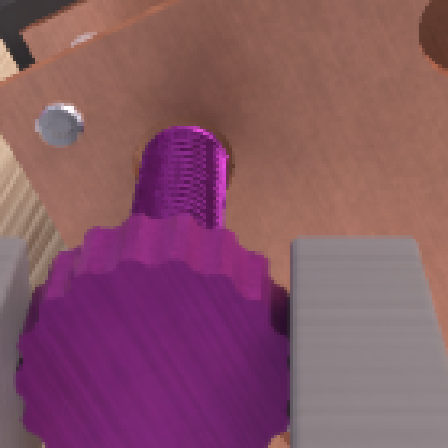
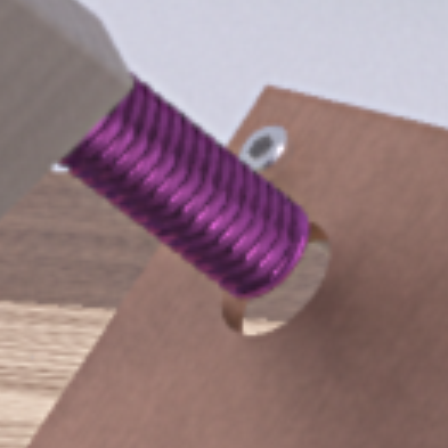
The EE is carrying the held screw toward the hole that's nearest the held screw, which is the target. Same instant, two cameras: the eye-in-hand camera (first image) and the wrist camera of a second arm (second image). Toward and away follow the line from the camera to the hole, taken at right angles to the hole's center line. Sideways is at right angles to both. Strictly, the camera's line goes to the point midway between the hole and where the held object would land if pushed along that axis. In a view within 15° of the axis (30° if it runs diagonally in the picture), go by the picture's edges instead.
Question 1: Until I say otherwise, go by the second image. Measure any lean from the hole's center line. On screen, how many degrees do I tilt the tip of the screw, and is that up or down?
3°, down
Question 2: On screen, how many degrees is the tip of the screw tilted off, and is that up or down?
3°, up
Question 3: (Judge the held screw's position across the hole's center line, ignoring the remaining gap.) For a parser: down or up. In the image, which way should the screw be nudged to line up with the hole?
down
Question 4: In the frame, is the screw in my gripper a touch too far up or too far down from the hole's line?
up
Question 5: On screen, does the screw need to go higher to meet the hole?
No
